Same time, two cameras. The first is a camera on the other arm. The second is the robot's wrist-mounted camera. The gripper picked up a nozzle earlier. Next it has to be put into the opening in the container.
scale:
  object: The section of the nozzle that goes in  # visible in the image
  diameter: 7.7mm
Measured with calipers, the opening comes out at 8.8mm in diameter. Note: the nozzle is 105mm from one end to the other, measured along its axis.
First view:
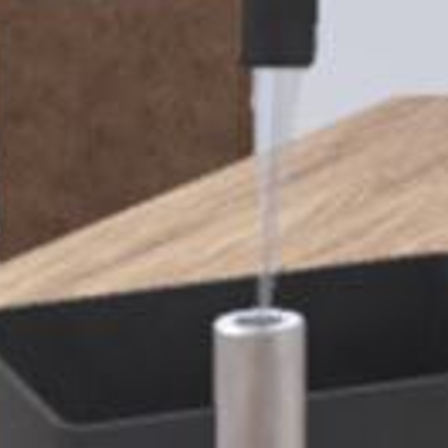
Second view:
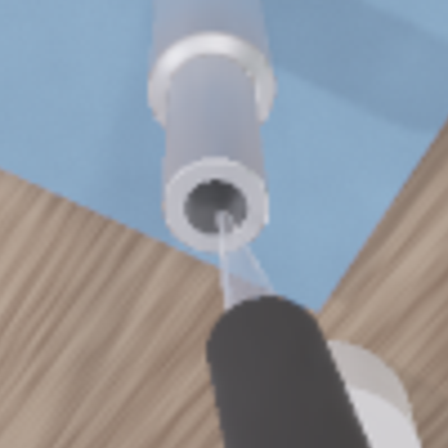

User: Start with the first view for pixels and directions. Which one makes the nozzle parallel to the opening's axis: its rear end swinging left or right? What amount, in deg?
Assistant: 4° left
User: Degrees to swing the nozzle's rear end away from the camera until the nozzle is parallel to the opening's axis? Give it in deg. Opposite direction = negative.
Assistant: -8
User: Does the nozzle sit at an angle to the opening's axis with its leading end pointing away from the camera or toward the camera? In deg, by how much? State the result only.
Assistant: 8° toward
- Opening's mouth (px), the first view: (258, 320)
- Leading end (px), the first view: (264, 309)
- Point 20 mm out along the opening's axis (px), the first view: (257, 198)
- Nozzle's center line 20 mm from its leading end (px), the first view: (270, 184)
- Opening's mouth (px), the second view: (215, 208)
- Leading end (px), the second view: (223, 214)
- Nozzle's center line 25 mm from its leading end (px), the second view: (247, 293)
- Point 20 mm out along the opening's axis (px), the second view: (218, 287)
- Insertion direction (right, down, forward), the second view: [0.08, -0.39, 0.92]
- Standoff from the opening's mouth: 1.8 mm
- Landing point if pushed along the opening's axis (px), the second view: (223, 208)
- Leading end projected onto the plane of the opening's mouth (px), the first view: (264, 320)
